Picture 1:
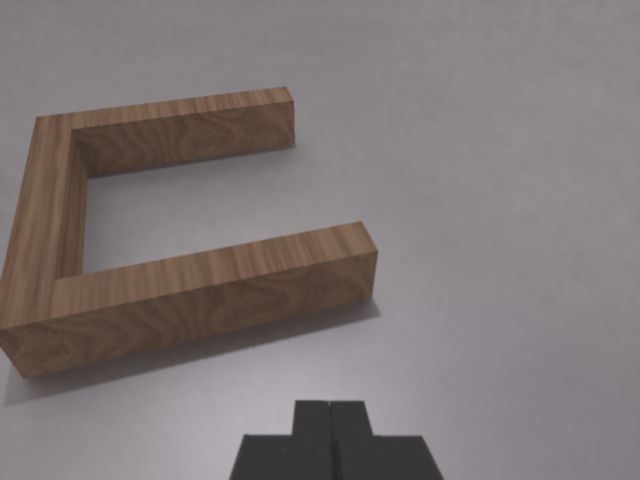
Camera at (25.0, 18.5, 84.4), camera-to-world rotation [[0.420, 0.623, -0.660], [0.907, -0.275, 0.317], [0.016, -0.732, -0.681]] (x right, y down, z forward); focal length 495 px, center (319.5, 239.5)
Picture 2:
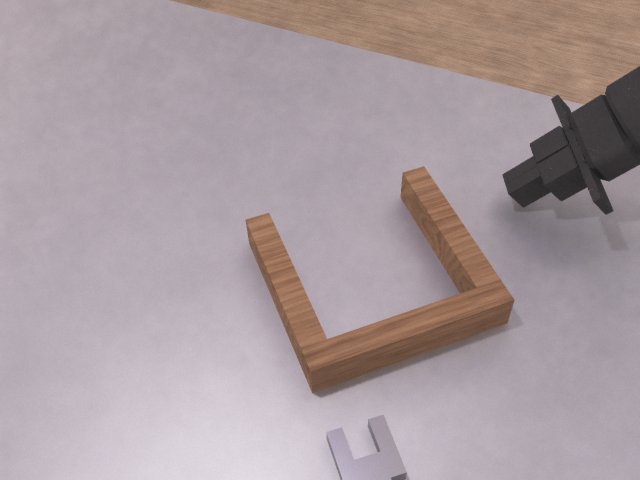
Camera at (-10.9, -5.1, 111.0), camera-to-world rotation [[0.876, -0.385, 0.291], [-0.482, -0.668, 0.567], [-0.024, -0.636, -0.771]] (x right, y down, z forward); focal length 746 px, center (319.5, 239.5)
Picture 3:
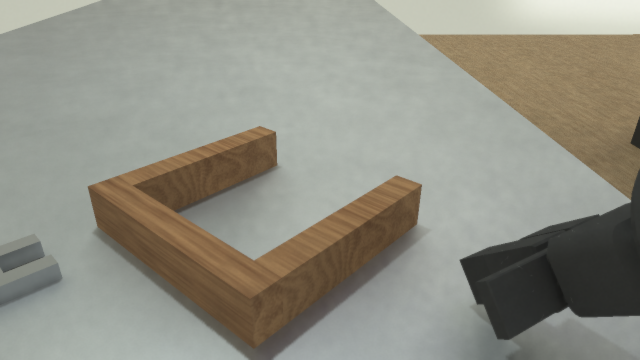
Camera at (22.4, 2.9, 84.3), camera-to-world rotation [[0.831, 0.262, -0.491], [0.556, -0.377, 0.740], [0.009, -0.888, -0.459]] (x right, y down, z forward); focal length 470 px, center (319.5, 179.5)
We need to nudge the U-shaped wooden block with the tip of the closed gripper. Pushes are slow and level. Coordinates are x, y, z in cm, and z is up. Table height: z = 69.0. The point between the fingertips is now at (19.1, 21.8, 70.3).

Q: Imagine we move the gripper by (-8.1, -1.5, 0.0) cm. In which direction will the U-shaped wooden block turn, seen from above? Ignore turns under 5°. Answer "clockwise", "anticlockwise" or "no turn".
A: no turn

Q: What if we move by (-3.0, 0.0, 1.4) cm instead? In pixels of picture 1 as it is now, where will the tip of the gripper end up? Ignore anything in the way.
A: (289, 330)

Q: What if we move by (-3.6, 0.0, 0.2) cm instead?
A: (283, 339)

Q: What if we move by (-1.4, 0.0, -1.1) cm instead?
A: (309, 414)

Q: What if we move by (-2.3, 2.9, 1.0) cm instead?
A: (379, 325)

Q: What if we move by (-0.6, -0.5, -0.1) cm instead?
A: (307, 426)

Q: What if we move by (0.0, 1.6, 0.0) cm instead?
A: (376, 414)
